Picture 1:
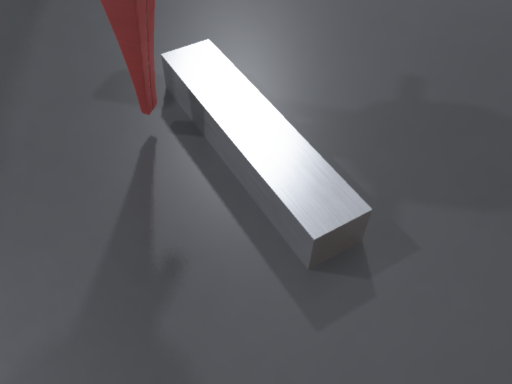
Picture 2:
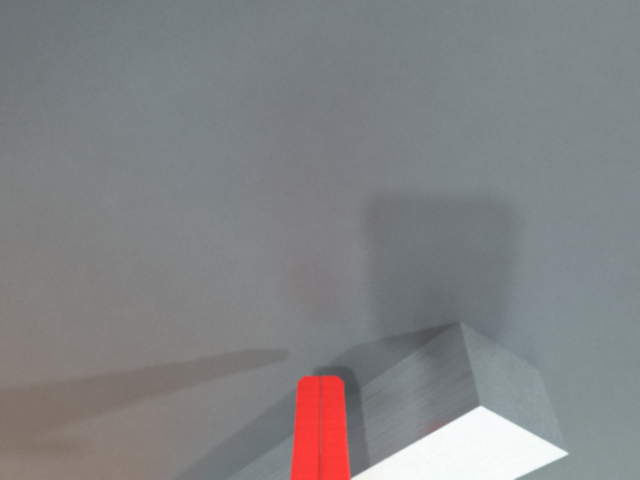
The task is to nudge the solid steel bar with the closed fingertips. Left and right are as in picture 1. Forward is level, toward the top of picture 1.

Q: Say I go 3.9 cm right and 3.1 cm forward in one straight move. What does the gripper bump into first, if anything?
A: The solid steel bar
